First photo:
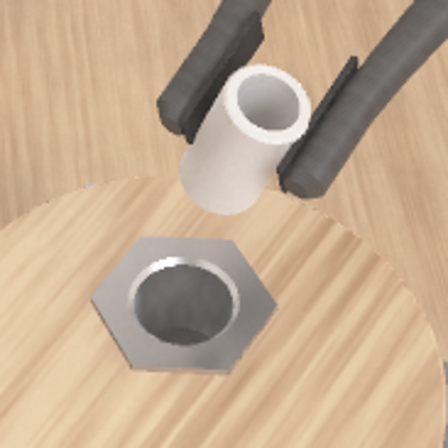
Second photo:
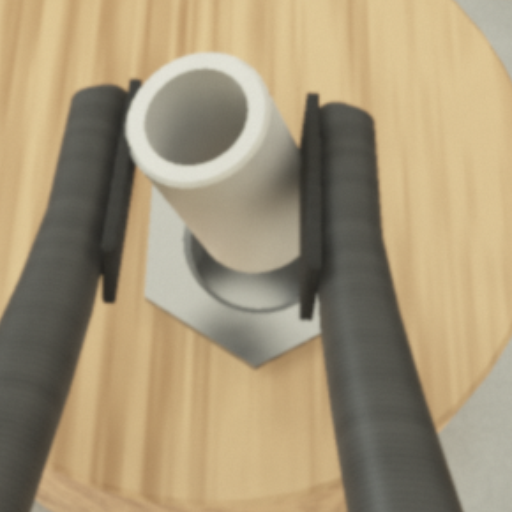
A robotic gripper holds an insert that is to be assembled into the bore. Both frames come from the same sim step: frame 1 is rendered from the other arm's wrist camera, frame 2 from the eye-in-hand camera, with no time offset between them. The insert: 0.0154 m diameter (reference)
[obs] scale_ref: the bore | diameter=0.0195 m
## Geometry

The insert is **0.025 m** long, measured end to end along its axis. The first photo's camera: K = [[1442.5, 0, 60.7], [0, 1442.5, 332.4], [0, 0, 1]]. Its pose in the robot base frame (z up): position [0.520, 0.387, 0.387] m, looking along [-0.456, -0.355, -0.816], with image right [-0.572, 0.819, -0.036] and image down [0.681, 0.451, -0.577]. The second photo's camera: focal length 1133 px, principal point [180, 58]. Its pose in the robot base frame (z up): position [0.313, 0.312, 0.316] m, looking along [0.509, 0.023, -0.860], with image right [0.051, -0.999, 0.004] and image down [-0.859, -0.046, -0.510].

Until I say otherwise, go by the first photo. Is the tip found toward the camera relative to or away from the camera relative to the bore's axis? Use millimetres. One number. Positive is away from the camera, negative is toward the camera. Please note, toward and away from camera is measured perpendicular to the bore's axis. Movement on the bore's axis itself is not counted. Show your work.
The first photo: tip at [219, 177], bore at [183, 300]
The second photo: tip at [258, 210], bore at [257, 240]
Let g be the gap along the axis, d the offset away from the first photo's camera, and s the offset to the right in the first photo
s ≈ 5.2 mm
In the first photo it looks 22.5 mm out along the axis: 0.6 g + 0.8 d - 0.01 s = 22.5
In the second photo it looks 3.5 mm out along the axis: 0.37 g - 0.74 d - 0.56 s = 3.5
Solving: g = 29.5 mm, d = 6.1 mm
Final answer: 6.1
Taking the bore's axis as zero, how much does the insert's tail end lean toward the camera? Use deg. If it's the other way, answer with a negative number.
9
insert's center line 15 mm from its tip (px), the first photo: [248, 133]
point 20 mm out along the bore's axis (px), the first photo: [187, 235]
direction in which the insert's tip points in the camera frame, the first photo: [-0.23, 0.40, 0.89]
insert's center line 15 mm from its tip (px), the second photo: [222, 156]
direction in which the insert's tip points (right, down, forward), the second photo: [0.32, 0.50, 0.81]
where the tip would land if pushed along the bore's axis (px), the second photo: [245, 293]
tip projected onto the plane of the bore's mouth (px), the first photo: [211, 277]
